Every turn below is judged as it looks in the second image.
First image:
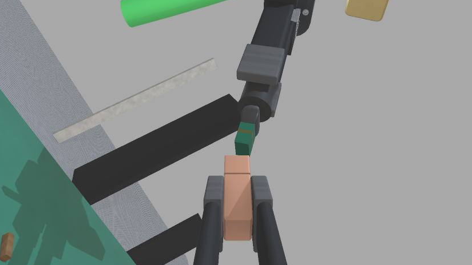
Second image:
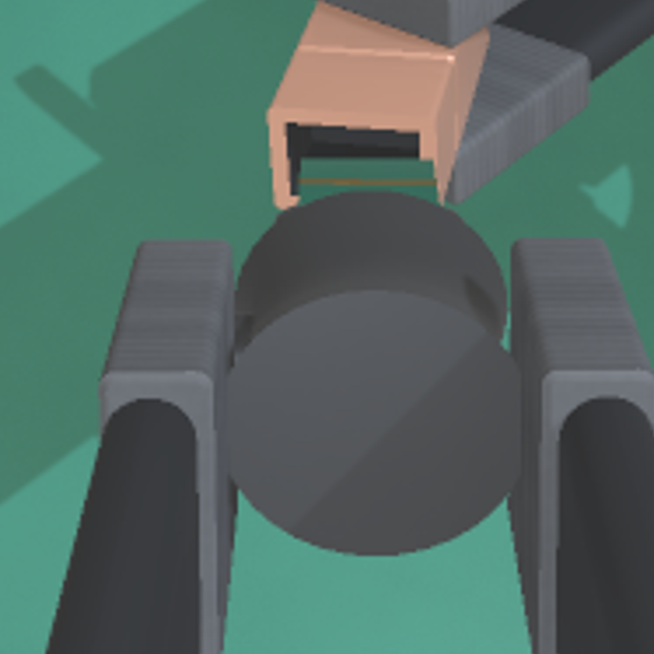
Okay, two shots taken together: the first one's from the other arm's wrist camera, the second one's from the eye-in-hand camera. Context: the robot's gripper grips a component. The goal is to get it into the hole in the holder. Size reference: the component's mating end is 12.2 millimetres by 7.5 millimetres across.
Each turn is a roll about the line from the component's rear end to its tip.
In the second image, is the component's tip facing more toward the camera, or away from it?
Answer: Away
